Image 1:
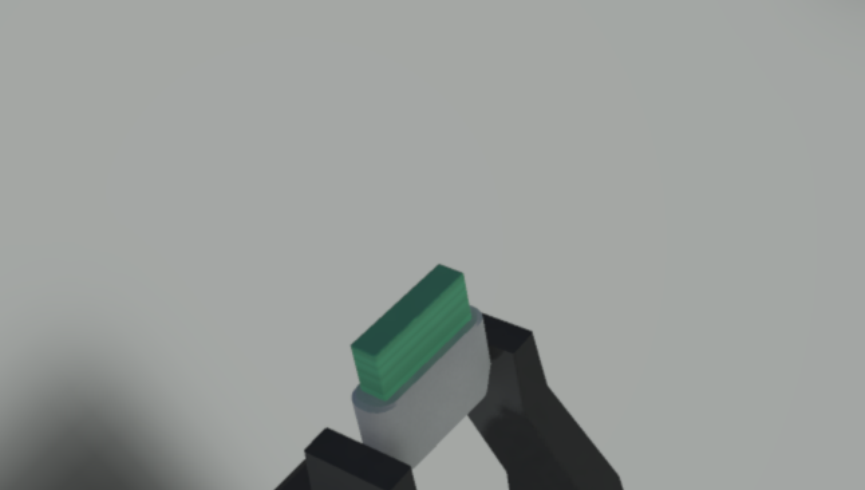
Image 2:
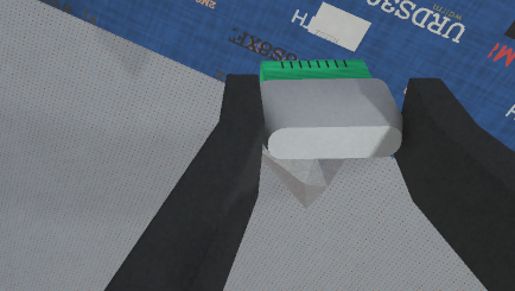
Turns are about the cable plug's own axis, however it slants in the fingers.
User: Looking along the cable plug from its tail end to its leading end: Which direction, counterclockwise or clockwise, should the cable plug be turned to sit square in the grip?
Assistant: Clockwise
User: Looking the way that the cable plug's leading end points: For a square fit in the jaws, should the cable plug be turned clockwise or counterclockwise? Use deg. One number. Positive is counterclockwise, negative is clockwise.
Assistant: -2
